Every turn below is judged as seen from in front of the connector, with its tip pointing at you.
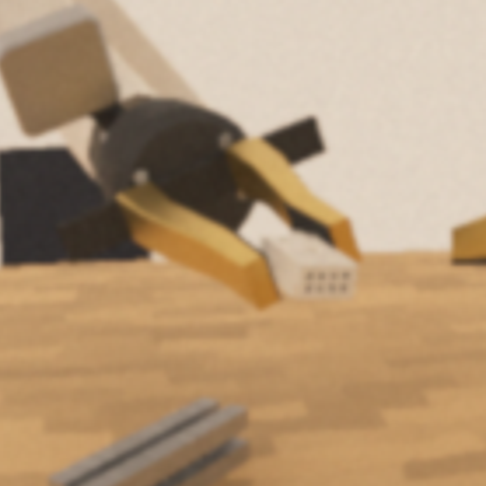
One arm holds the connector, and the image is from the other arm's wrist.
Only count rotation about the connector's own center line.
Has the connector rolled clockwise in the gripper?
Yes
